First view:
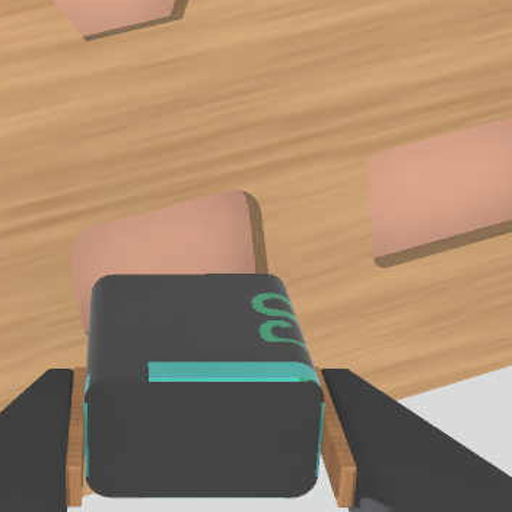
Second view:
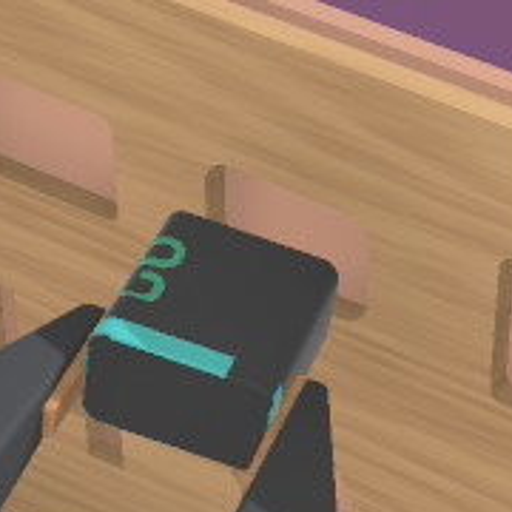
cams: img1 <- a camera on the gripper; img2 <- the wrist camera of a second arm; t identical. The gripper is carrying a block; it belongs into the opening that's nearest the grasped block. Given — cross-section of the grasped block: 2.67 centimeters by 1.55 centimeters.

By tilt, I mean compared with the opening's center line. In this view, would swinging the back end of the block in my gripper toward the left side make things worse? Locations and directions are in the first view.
Yes
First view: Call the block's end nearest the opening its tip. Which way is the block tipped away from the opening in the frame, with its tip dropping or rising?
rising
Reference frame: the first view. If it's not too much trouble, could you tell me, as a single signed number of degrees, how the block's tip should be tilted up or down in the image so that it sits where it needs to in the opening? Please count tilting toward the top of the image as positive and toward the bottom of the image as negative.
-4°
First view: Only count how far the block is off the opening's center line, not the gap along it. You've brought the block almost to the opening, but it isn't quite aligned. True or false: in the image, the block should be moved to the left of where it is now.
False
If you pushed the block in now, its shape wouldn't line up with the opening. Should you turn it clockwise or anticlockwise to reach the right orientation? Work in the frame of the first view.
Turn it anticlockwise.
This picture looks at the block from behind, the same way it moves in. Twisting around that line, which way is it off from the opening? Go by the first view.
Clockwise.
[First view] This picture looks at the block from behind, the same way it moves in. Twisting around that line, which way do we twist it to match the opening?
Counterclockwise.
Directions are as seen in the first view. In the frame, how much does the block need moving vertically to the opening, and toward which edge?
3.7 mm, toward the top edge
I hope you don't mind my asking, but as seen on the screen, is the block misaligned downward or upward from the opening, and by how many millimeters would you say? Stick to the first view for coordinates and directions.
Downward, 3.7 mm
